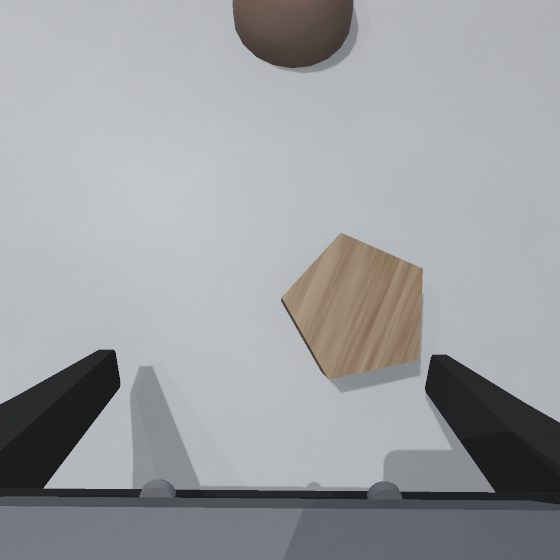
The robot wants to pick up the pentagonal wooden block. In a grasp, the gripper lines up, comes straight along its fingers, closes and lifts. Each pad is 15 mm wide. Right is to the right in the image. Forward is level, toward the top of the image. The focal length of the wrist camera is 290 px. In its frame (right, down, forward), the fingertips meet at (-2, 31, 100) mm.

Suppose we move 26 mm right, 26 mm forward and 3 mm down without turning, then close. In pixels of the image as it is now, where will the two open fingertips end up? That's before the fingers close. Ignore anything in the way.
(200, 293) and (488, 298)

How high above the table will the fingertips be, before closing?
9 mm

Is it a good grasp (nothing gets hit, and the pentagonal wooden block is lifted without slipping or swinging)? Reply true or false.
true

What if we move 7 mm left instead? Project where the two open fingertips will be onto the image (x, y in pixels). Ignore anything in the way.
(98, 367) and (408, 372)

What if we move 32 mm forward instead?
(125, 275) and (421, 280)
